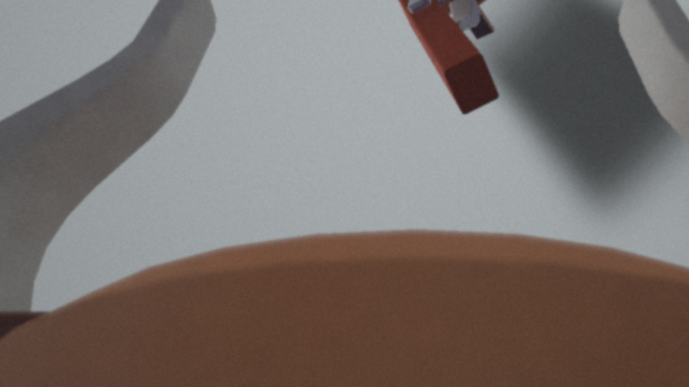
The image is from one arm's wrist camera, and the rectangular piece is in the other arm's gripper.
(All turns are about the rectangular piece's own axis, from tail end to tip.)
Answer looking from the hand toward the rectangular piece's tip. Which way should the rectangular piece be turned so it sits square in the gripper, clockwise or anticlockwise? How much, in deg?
clockwise, 11 degrees
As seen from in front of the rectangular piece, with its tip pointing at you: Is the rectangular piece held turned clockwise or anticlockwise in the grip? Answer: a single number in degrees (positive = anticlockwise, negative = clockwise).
-11
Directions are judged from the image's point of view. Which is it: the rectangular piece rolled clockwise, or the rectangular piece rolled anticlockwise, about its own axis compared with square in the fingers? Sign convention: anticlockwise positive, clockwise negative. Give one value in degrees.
-11
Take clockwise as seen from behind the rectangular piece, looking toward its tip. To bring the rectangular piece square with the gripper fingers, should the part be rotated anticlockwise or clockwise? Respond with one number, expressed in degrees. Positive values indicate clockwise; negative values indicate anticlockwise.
+11
